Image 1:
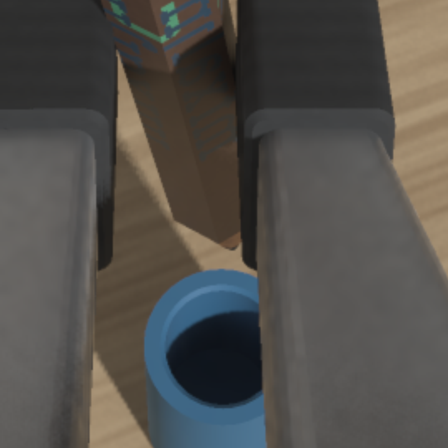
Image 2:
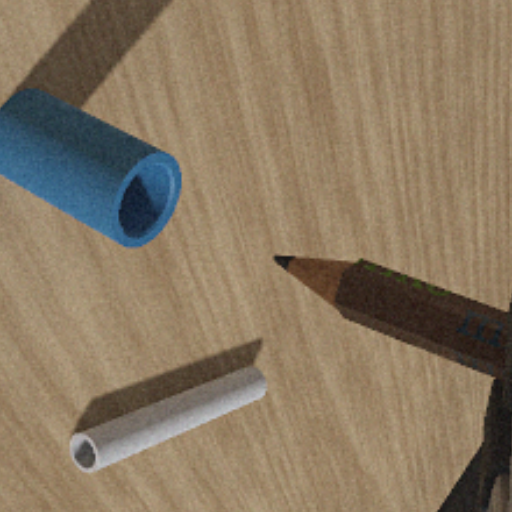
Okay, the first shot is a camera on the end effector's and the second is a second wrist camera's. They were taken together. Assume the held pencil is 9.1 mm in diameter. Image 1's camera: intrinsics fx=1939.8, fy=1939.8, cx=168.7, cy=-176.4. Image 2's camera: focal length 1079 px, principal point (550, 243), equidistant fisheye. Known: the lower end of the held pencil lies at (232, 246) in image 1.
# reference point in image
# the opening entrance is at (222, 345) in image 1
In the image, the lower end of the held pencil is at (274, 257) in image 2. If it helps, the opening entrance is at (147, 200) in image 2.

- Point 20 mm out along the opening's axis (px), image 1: (226, 287)
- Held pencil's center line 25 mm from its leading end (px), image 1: (206, 150)
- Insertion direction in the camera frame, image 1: [0.00, 0.51, 0.86]
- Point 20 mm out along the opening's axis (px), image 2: (241, 250)
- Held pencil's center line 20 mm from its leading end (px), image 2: (384, 300)
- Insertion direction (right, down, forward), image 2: [-0.88, -0.39, 0.27]
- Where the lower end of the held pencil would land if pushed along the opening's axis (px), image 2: (158, 197)
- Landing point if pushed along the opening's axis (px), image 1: (226, 321)
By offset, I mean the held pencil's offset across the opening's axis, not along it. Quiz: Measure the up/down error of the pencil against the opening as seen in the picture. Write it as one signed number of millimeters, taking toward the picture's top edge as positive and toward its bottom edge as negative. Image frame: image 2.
+1.3 mm
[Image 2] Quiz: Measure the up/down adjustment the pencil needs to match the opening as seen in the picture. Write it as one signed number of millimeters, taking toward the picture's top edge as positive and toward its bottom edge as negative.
-1.3 mm
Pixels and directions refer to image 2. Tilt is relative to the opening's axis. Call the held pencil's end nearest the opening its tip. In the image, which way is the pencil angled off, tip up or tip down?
Tip down
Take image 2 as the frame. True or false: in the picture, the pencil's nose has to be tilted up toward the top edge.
True
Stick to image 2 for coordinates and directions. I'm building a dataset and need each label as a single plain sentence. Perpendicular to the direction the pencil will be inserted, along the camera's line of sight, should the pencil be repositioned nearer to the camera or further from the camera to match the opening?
It should be repositioned nearer to the camera.
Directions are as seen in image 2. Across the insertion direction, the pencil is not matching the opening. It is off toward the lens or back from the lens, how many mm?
Back from the lens, 2.2 mm.
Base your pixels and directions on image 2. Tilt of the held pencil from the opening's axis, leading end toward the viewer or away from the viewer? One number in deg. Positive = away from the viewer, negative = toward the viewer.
4
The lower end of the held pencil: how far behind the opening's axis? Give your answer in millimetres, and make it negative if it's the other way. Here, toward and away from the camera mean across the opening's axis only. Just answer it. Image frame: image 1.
2.6
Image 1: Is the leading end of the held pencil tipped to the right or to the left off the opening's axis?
Right
